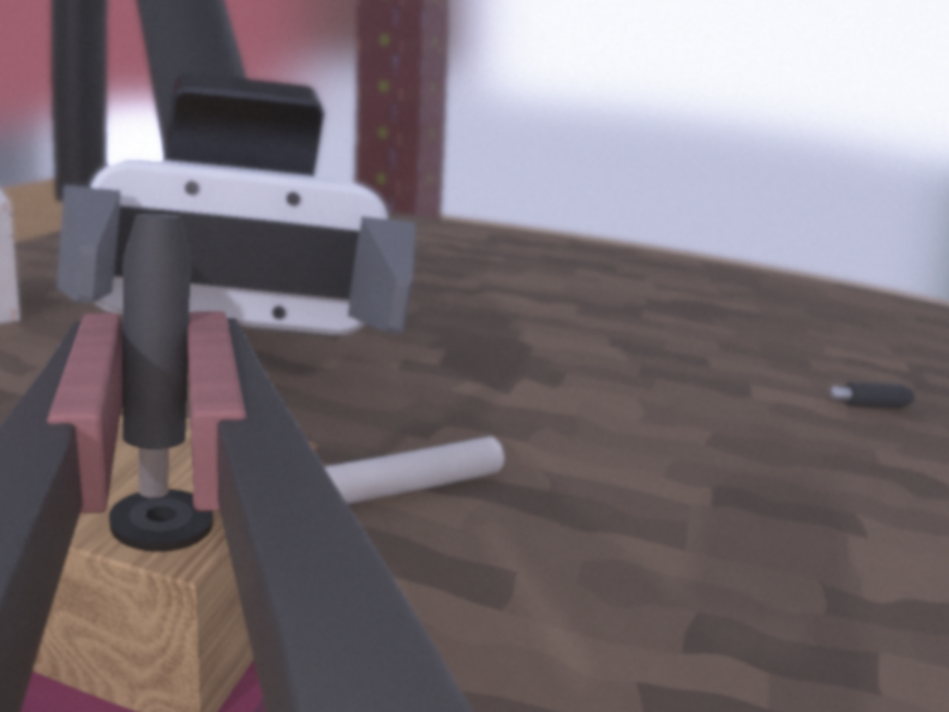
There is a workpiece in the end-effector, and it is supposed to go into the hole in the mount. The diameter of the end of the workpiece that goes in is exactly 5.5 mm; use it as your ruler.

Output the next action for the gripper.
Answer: Swing the workpiece's tail end 3° left and 5° closer to the camera, pivoting on its tip. Shift the workpiece 1.2 mm right and 1.2 mm farther from the camera. Then guide it straight in.

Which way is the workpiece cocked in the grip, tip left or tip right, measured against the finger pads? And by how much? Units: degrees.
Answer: 3° left
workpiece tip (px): (153, 494)
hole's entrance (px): (160, 514)
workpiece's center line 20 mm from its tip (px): (154, 388)
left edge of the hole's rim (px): (145, 514)
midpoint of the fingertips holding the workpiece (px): (155, 351)
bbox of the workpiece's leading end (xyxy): [142, 490, 164, 499]
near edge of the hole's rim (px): (161, 522)
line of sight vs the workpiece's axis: 65°
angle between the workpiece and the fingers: 95°
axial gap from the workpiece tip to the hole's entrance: 4.9 mm
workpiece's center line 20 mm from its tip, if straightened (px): (148, 392)
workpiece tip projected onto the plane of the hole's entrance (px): (154, 517)
